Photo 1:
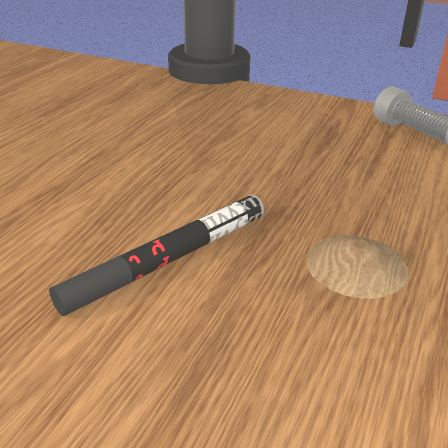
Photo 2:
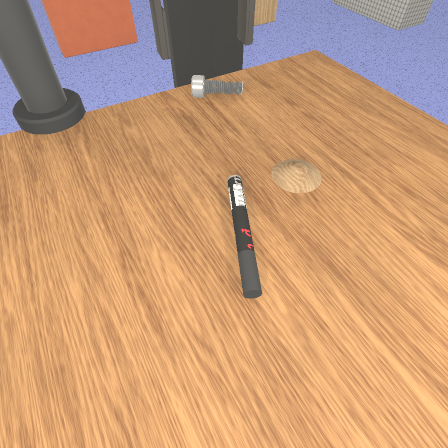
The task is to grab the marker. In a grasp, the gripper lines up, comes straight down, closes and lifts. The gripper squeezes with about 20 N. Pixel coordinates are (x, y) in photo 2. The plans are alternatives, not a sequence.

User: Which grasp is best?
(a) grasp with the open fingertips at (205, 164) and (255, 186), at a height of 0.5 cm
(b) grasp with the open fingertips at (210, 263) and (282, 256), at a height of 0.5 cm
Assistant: (b)
